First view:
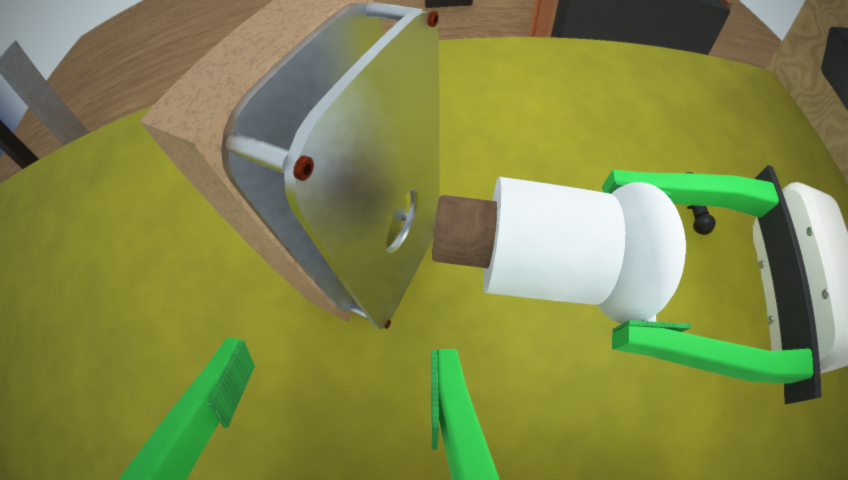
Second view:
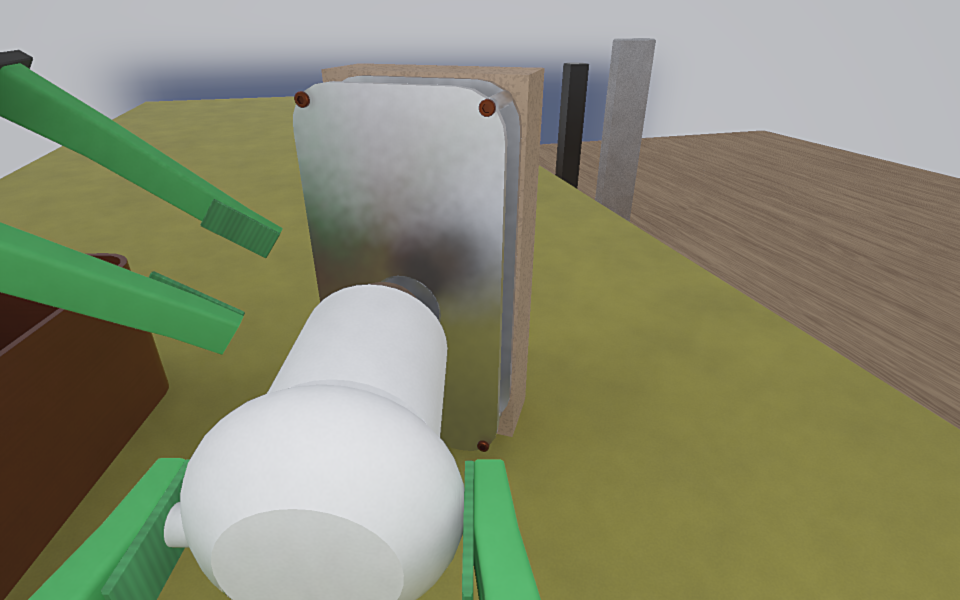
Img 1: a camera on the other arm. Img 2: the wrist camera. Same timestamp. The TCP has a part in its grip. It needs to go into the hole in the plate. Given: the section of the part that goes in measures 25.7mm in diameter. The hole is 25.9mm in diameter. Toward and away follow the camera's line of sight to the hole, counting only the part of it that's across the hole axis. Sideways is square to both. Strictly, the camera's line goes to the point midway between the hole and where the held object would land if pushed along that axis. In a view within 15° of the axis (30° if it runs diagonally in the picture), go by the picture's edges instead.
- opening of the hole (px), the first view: x=403, y=221
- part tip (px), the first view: x=436, y=227
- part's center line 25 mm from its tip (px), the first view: x=501, y=236
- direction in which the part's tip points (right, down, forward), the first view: [-0.99, -0.12, 0.09]
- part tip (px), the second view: x=386, y=313
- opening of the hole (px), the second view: x=405, y=309
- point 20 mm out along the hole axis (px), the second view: x=382, y=336
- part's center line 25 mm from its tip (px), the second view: x=373, y=355
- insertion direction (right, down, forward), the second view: [0.29, -0.45, 0.85]
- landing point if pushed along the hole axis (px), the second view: x=403, y=294
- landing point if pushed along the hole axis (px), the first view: x=401, y=214
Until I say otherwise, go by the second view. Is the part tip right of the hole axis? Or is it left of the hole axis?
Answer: left
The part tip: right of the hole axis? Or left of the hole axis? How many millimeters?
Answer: left, 4.3 mm
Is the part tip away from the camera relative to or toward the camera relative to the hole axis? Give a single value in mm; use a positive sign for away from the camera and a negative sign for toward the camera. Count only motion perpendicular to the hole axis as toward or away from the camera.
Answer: -4.9
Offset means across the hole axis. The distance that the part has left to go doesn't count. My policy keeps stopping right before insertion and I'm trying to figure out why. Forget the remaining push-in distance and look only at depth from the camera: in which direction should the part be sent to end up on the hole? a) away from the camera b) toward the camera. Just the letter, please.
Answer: a
